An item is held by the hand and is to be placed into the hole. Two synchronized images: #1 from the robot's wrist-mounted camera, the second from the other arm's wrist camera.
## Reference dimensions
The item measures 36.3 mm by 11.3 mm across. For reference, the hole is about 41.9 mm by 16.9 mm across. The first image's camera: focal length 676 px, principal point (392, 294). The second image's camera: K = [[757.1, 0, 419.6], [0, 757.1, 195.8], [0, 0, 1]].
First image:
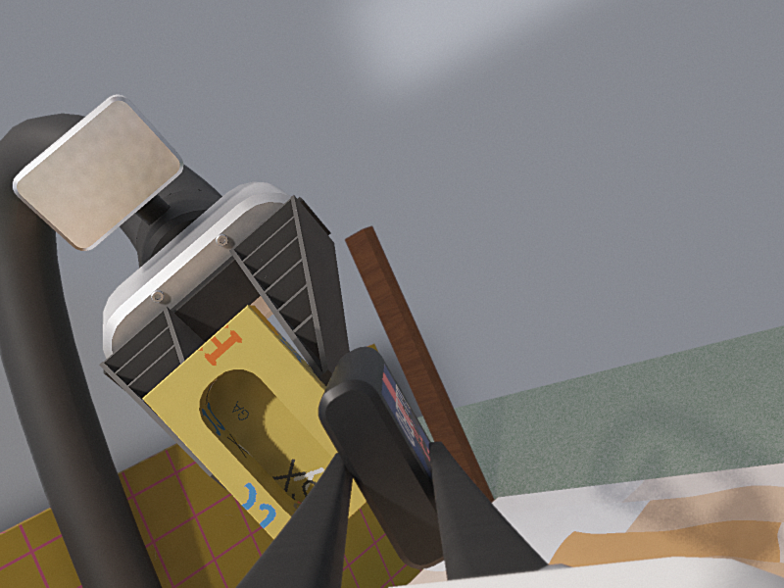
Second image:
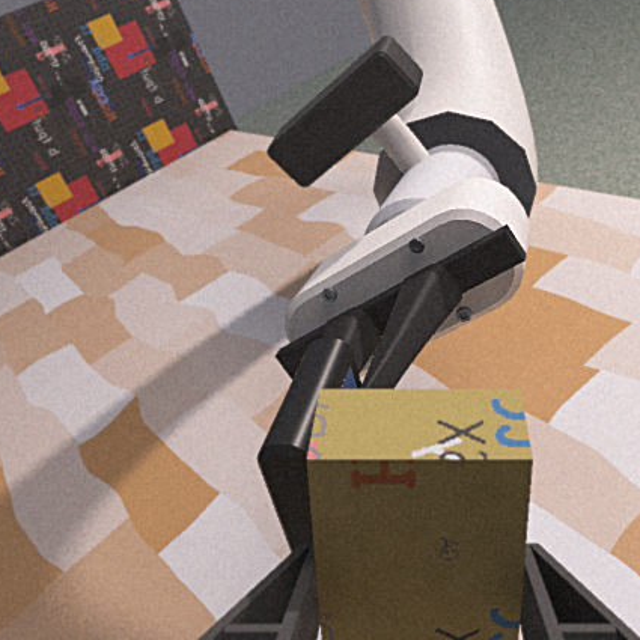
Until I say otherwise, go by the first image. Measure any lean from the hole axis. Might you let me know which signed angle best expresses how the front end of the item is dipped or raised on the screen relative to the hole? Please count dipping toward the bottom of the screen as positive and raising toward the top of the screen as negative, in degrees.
-6°
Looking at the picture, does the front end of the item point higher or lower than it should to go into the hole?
higher
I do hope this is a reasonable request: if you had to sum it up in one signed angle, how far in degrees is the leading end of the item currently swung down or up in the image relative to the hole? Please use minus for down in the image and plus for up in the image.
+6°
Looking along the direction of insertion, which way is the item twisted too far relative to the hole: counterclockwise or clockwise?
clockwise
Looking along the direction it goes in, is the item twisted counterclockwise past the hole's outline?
No.
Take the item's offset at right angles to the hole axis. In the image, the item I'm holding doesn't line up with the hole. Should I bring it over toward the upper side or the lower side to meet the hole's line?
lower
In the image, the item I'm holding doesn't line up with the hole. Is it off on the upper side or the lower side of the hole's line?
upper
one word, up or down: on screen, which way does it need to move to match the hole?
down
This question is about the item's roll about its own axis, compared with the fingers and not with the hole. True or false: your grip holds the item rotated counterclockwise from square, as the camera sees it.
True
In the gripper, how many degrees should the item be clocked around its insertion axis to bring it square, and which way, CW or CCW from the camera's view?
23° CW
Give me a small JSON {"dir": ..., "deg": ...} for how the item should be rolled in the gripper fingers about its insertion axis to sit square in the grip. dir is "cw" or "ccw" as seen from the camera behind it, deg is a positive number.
{"dir": "cw", "deg": 23}
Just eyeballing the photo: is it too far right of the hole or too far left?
It's too far right.
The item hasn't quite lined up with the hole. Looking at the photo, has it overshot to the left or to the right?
It has overshot to the right.
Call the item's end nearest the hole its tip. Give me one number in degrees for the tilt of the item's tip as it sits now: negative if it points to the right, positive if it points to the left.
-6°
